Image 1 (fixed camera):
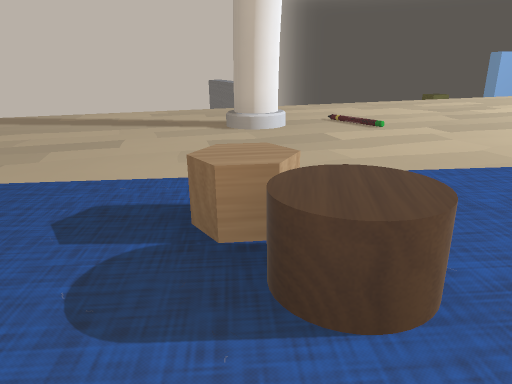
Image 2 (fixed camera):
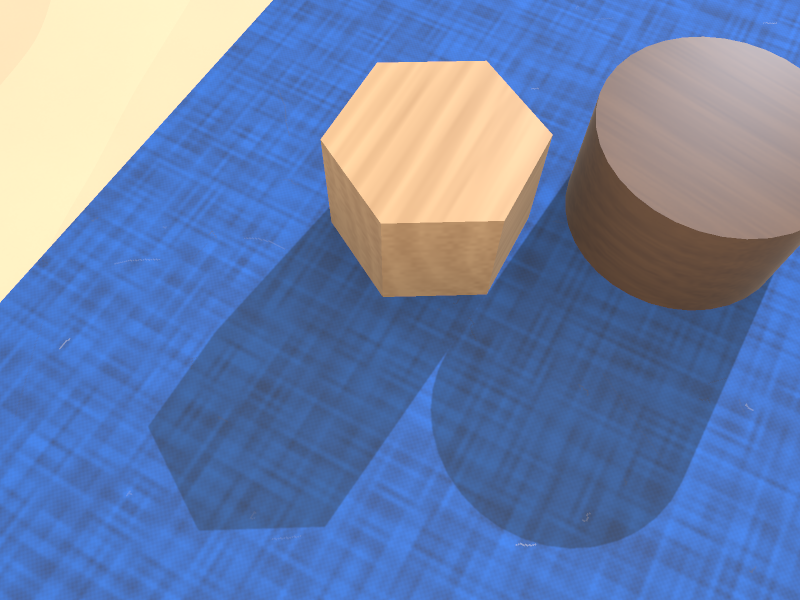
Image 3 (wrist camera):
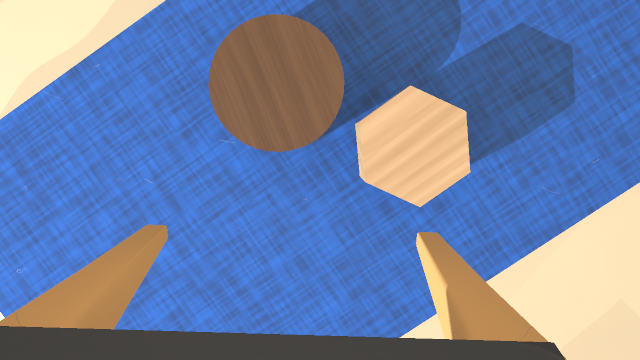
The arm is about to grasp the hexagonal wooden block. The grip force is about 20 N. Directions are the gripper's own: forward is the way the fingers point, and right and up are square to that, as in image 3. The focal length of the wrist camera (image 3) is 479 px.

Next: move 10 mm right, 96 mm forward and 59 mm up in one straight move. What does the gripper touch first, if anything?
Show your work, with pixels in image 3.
Path of the gripper's tip: (291, 235) to (330, 23)
Height above the table: 126 mm to 48 mm
Nothing is in the way.
Answer: Nothing

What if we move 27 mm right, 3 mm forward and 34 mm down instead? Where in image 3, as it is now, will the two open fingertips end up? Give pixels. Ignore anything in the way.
(259, 321) and (486, 328)

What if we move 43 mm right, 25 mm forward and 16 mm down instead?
(307, 243) and (517, 249)
